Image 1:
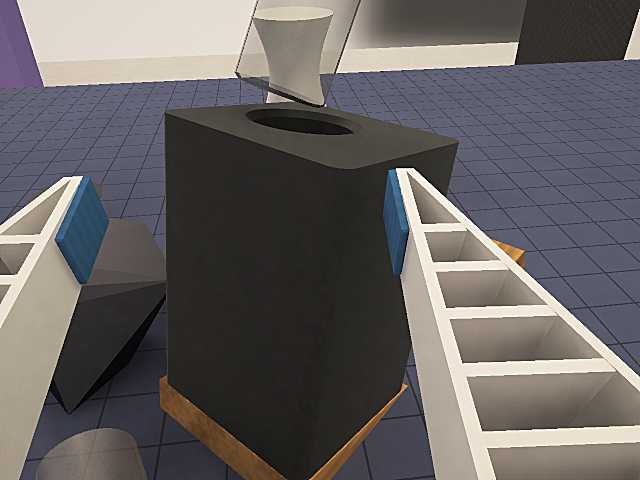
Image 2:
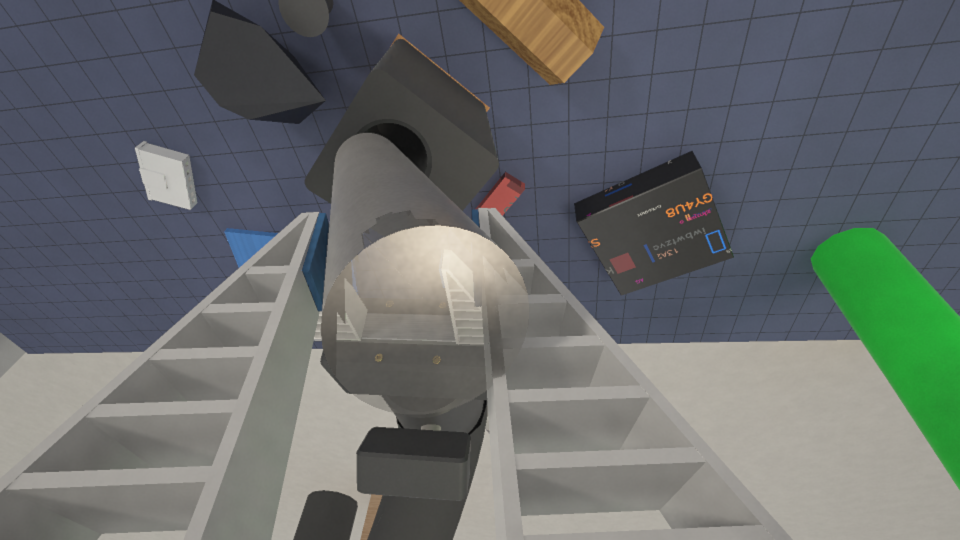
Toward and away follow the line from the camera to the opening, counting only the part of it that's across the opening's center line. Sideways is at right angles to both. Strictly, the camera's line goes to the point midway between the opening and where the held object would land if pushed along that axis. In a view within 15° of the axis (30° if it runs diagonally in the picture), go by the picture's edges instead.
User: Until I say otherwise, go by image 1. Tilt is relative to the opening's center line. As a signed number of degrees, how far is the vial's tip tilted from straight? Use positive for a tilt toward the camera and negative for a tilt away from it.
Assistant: +11.4°
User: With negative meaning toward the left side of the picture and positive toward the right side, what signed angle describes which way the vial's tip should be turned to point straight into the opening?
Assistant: +13.4°
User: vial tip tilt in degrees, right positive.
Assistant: -13.4
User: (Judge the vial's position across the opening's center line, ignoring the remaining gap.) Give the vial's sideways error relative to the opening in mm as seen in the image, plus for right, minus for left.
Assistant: -7.7 mm
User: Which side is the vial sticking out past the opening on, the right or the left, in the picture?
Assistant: left
